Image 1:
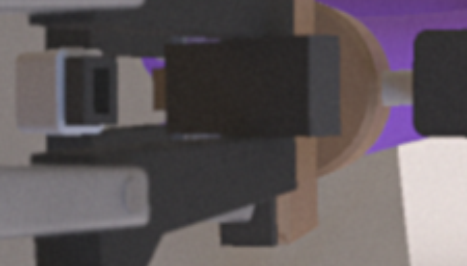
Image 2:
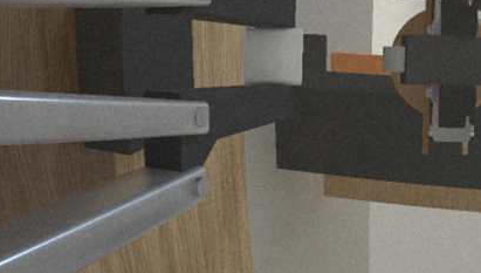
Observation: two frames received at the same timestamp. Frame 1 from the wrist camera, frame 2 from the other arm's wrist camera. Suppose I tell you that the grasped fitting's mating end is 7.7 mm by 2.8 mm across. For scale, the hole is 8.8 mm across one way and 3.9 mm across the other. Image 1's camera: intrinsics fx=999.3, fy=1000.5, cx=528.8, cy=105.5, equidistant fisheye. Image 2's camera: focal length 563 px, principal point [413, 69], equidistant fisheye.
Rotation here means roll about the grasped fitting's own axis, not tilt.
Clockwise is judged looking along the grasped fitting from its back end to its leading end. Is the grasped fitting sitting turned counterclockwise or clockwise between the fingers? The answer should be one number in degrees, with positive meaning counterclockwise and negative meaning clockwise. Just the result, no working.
0.0
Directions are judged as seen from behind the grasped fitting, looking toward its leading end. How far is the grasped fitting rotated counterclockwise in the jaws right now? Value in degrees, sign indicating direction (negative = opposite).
0.0
